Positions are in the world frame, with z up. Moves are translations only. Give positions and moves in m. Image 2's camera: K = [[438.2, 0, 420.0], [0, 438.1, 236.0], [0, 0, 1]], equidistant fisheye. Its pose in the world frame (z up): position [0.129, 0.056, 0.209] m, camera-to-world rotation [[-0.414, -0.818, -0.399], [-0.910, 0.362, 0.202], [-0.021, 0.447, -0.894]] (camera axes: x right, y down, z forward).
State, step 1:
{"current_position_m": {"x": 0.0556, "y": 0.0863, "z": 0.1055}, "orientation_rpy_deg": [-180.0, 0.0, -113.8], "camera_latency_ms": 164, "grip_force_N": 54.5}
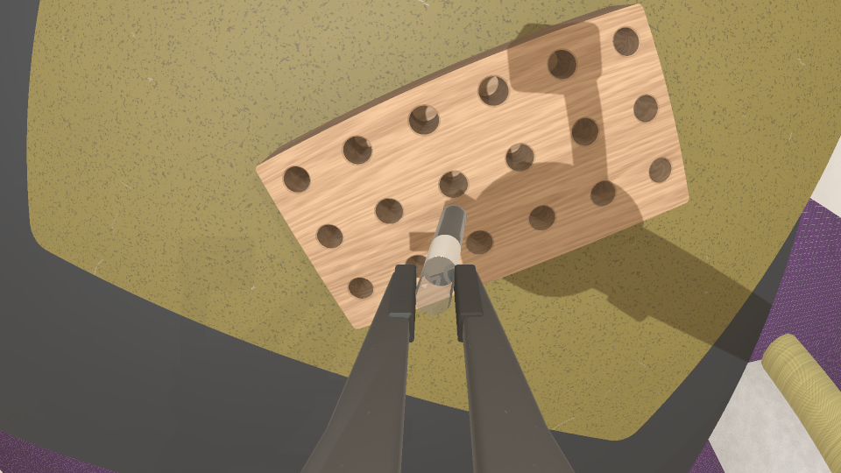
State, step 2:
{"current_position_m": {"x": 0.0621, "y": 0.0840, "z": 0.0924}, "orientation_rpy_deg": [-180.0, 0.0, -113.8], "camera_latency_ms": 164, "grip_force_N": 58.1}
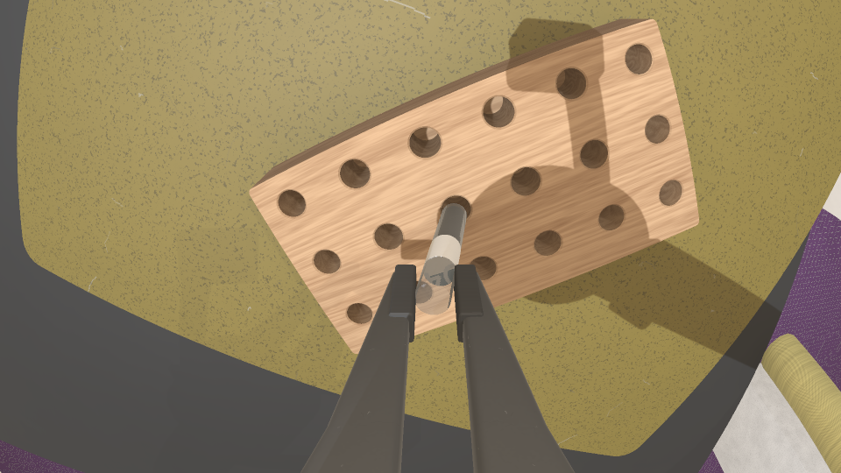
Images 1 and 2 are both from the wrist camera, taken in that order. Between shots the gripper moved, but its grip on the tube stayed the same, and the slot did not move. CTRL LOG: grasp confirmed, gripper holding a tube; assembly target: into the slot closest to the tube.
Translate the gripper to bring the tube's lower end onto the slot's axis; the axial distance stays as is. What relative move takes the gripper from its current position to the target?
{"x": 0.0004, "y": -0.0011, "z": 0.0000}
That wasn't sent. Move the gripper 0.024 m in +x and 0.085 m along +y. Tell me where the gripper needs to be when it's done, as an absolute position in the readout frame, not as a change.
{"x": 0.0861, "y": 0.1690, "z": 0.0924}
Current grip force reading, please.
58.1 N
